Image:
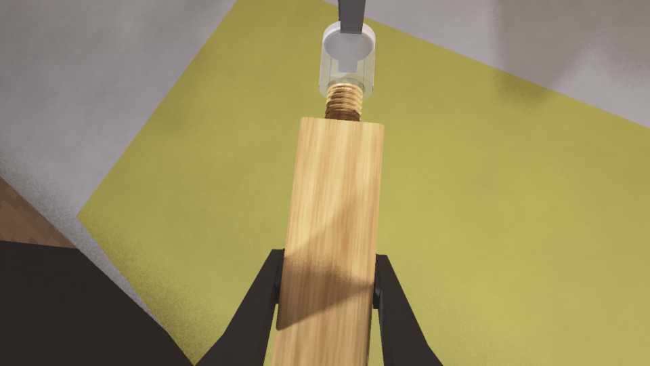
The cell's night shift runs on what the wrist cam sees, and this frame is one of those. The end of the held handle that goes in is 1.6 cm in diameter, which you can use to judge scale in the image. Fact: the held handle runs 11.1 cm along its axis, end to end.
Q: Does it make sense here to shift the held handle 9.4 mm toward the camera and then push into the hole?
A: No. That move goes the wrong way. Move the held handle 9.4 mm away from the camera. Then guide it straight in.
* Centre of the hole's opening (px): (345, 89)
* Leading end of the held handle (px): (345, 91)
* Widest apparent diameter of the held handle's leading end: 33 px
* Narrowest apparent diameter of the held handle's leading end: 18 px
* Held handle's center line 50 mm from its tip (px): (335, 201)
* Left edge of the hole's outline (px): (328, 88)
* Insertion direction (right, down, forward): [0.07, -0.96, 0.27]
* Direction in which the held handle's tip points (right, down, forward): [0.10, -0.96, 0.26]
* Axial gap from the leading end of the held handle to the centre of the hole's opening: 7.0 mm
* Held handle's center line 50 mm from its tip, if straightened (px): (338, 201)
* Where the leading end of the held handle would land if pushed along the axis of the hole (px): (346, 77)
